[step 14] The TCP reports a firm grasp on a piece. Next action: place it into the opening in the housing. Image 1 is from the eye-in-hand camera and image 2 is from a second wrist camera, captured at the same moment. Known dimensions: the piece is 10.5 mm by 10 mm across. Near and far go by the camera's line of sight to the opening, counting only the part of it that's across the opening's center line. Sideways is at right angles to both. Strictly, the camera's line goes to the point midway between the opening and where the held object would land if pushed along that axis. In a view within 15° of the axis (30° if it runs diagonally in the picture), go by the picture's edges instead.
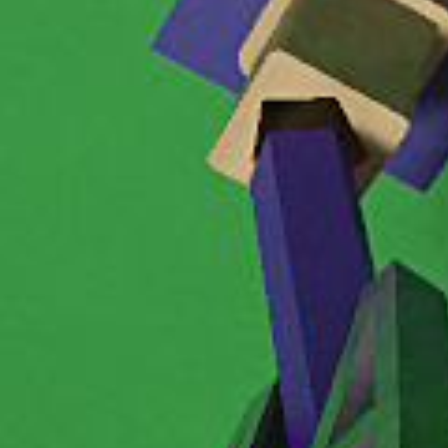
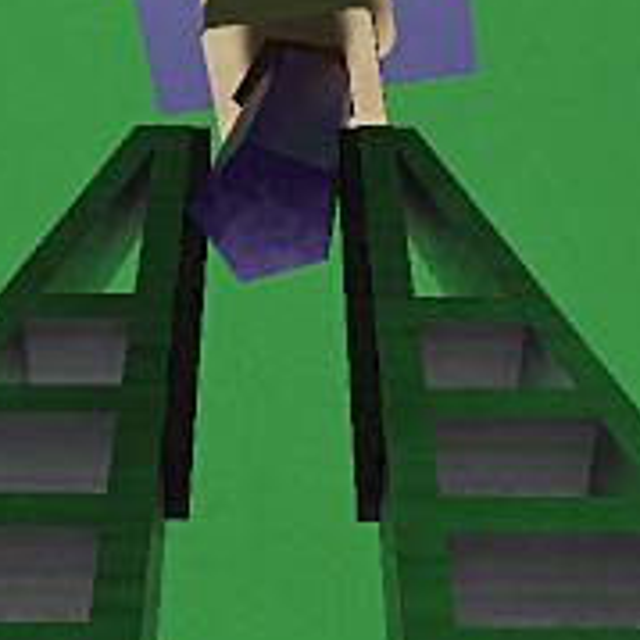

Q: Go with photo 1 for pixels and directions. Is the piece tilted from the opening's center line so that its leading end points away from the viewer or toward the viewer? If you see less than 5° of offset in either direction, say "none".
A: none
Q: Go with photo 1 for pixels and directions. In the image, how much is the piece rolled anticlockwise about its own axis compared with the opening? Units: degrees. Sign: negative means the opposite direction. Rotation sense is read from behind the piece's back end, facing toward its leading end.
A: -9
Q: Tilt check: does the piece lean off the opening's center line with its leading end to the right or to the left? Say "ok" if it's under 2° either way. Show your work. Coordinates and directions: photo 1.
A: Leading end at (301, 165)
20 mm back along its center line: (327, 300)
If it were straight, that would be at (255, 279)
The difference has a component of 75.0 px to the right
At about 11.03 px/mm, that's 75.0 / 11.03 = 6.8 mm
Its back end leans asin(6.8 / 20) = 20° that way, so its leading end points to the left
Answer: left
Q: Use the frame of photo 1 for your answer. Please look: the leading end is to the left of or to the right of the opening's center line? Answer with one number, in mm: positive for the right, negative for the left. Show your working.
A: Leading end at (301, 165), opening at (307, 142)
Gap along the axis ≈ 3.2 mm
Pushed straight in, it lands at (308, 148)
Its miss has a component of 2.6 px to the right
Scale that way ≈ 9.94 px/mm
Offset = 2.6 / 9.94 = 0.3 mm
Answer: 0.3
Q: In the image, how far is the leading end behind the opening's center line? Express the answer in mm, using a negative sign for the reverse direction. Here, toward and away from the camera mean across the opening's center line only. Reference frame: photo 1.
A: 0.7
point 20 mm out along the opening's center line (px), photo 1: (262, 252)
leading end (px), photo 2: (303, 102)
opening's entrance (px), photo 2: (296, 89)
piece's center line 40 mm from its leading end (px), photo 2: (269, 204)
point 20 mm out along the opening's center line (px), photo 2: (299, 203)
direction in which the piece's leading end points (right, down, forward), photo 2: [0.09, -0.22, 0.97]
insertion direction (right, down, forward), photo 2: [0.01, -0.53, 0.85]
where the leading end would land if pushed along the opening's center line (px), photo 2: (302, 85)
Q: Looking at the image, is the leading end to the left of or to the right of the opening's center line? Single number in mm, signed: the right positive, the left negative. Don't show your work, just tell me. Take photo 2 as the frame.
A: 0.6
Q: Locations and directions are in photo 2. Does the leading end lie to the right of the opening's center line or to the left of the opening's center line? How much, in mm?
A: right, 0.6 mm
